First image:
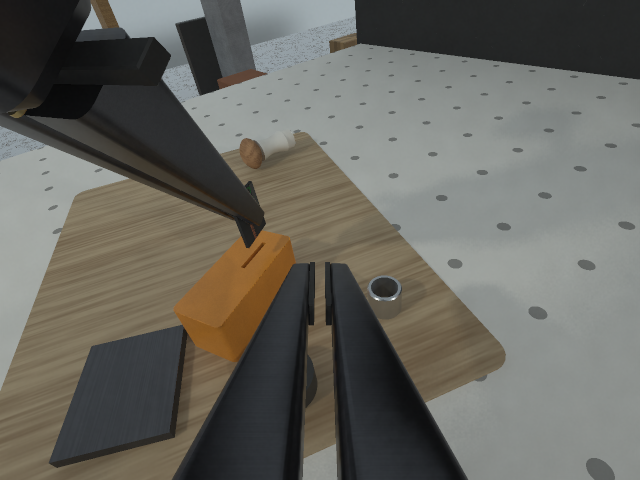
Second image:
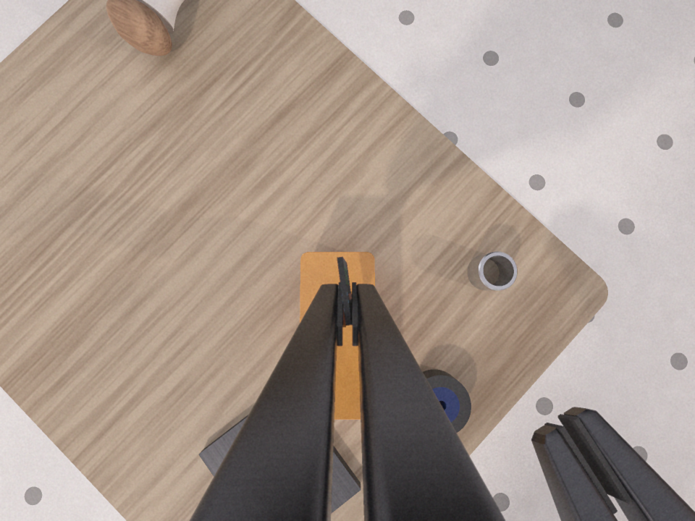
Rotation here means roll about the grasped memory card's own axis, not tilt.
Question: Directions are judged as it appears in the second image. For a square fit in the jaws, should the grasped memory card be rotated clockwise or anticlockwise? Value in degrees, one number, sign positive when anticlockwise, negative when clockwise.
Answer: -7.8
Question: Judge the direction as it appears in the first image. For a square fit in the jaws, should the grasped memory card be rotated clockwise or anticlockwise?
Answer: Clockwise
